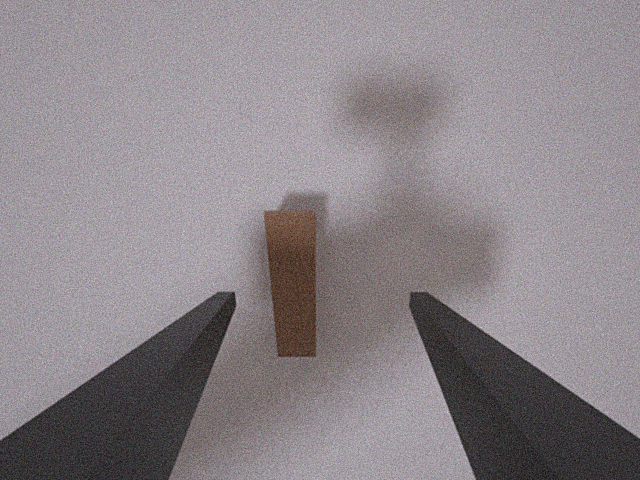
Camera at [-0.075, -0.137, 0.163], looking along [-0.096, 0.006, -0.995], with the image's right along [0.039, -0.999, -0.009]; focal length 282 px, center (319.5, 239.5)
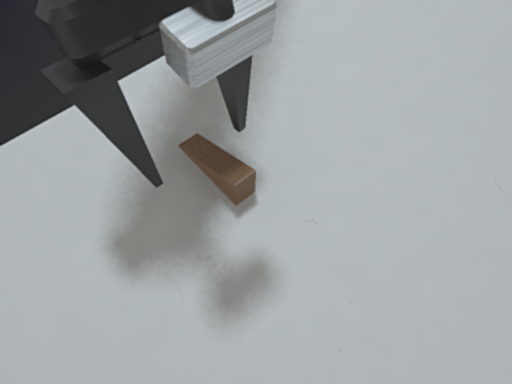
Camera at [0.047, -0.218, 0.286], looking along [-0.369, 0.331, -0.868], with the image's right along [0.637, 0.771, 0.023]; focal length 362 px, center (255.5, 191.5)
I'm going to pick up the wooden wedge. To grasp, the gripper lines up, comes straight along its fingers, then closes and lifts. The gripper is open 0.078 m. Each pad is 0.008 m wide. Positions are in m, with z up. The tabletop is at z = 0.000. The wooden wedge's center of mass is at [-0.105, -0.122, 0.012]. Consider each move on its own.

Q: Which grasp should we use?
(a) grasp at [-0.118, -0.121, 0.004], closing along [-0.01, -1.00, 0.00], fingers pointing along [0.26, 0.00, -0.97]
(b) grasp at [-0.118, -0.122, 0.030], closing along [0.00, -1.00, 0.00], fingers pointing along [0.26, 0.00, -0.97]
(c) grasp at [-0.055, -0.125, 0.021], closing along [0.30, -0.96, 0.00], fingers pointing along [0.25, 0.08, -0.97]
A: (a)
